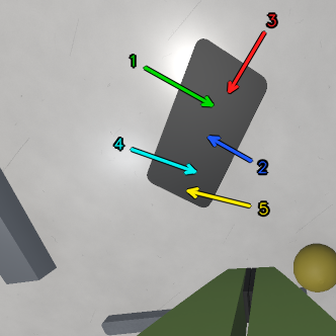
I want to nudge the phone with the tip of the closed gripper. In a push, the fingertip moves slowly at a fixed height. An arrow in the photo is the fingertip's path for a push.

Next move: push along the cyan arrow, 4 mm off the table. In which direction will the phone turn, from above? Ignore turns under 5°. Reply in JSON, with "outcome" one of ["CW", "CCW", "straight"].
{"outcome": "CCW"}
